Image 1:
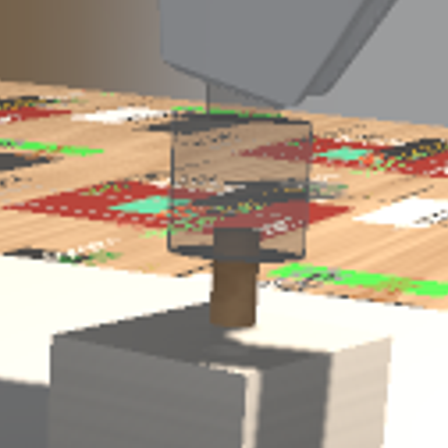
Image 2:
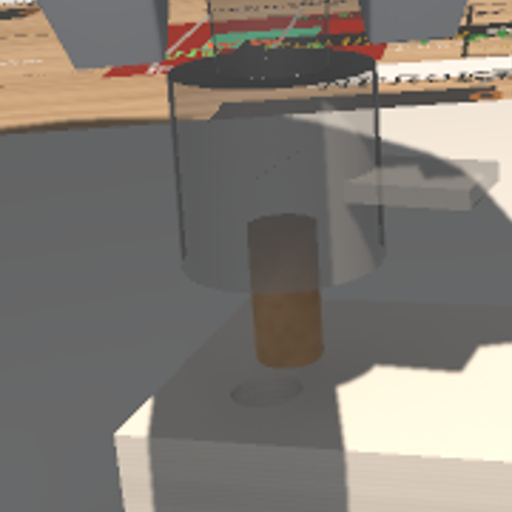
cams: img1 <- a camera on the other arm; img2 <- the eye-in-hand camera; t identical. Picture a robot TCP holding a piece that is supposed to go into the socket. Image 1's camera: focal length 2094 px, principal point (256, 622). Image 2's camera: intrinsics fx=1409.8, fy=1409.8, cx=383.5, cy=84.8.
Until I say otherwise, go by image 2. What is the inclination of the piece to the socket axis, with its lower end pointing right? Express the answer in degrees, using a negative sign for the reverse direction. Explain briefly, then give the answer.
Lower end at (289, 355)
30 mm back along its center line: (268, 12)
If it were straight, that would be at (252, 14)
The difference has a component of 16.3 px right
At about 12.27 px/mm, that's 16.3 / 12.27 = 1.3 mm
Its rear end leans asin(1.3 / 30) = 2° that way, so its lower end points left
=> -2

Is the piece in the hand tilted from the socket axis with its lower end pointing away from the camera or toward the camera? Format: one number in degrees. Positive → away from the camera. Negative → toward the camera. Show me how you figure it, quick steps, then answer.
If it were straight, the piece would be seen about 66° from end-on
It's seen about 67° from end-on
Its rear end leans 67 - 66 = 1° away from the camera, so its lower end points toward the camera
=> -1

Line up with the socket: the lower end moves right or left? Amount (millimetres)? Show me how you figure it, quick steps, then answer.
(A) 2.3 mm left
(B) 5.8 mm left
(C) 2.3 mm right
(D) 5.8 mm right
Lower end at (289, 355), socket at (266, 390)
Gap along the axis ≈ 3.0 mm
Pushed straight in, it lands at (293, 387)
Its miss has a component of 26.6 px right
Scale that way ≈ 11.57 px/mm
Offset = 26.6 / 11.57 = 2.3 mm
=> A
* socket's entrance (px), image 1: (227, 350)
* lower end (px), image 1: (232, 323)
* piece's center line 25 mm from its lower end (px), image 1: (243, 121)
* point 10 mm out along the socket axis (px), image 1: (232, 271)
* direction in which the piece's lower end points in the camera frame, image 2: [0.04, 0.98, 0.21]
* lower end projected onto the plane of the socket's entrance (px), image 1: (231, 347)
